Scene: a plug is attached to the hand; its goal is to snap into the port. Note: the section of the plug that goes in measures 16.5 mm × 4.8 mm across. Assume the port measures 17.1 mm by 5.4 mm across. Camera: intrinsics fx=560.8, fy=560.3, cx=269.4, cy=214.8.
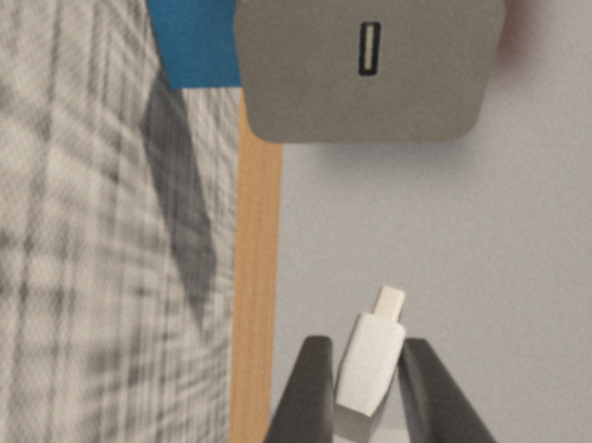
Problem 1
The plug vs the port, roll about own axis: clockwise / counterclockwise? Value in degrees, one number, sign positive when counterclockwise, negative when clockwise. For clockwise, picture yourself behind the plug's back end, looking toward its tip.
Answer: 0
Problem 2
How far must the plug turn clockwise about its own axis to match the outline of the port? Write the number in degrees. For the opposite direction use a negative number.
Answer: 0
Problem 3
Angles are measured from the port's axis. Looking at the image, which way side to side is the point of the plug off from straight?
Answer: Right
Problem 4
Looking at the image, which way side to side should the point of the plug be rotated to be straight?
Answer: Left
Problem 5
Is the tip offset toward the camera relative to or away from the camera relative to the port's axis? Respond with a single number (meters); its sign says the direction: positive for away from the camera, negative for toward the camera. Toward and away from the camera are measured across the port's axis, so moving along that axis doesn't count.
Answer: 0.013
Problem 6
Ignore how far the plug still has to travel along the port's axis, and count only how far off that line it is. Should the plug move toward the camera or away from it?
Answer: toward
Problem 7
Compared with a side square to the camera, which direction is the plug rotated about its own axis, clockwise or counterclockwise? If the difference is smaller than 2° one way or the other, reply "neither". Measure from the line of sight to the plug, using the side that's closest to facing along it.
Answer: Counterclockwise
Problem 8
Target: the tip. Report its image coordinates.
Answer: [389, 308]
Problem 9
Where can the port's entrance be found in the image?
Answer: [369, 49]
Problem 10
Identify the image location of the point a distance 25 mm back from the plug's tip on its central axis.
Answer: [351, 422]
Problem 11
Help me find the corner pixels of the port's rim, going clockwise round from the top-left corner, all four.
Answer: [360, 21], [381, 20], [377, 75], [357, 76]
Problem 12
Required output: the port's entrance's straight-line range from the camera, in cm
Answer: 15.9 cm
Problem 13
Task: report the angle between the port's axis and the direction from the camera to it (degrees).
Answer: 35°
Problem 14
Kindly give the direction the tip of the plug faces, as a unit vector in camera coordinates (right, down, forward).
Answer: [0.40, -0.73, 0.55]
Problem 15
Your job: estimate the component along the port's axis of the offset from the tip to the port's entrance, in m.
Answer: 0.072 m
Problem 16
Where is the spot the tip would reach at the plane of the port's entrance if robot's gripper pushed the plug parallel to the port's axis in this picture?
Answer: [373, 88]
